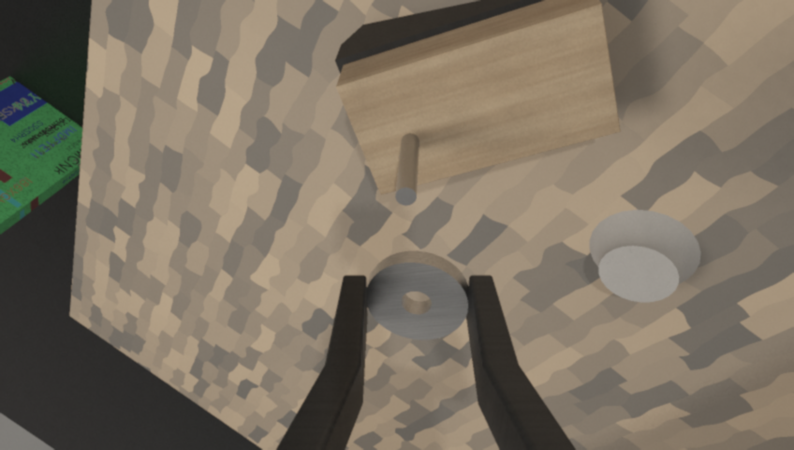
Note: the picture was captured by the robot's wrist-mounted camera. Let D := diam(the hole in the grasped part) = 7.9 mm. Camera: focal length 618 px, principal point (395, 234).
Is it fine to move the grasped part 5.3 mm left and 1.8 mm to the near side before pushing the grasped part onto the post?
Not yet. Swing the grasped part's rear end 6 degrees right, pivoting on its leading end. Then make that move, and guide it straight on.
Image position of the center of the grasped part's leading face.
(418, 290)
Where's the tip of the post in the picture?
(405, 196)
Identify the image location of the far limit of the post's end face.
(405, 205)
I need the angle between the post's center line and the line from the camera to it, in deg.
32 degrees
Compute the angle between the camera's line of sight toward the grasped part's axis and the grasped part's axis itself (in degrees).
42 degrees
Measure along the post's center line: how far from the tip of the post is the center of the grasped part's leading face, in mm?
42.8 mm
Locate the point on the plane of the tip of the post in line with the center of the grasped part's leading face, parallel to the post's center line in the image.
(422, 202)
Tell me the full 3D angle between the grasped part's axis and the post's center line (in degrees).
6 degrees
